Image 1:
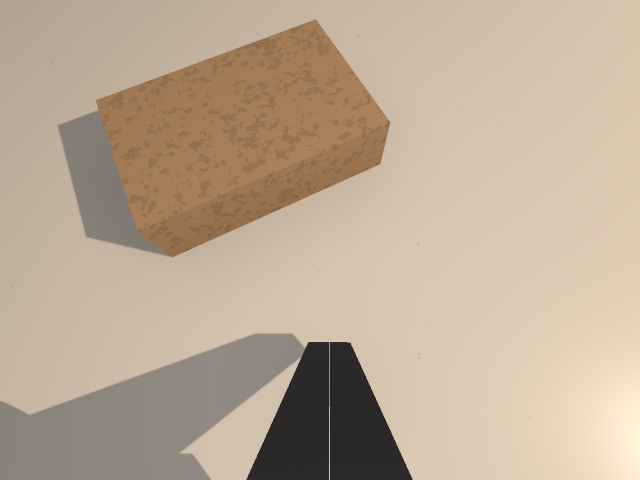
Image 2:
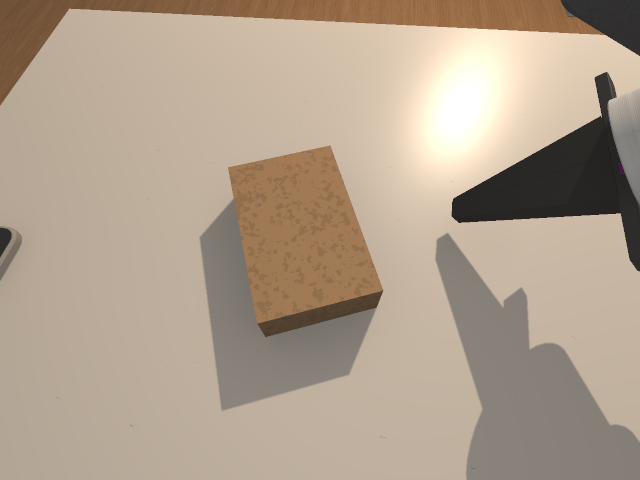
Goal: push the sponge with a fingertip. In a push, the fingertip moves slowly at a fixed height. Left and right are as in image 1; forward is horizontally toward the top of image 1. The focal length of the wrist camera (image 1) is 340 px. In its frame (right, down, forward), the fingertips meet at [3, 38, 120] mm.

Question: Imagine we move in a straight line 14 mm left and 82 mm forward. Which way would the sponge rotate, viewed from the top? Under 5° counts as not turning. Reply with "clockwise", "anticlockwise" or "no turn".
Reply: anticlockwise

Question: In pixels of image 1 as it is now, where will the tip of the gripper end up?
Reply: [294, 154]

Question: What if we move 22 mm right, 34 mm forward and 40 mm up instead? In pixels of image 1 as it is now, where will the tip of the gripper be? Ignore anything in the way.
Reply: [405, 211]
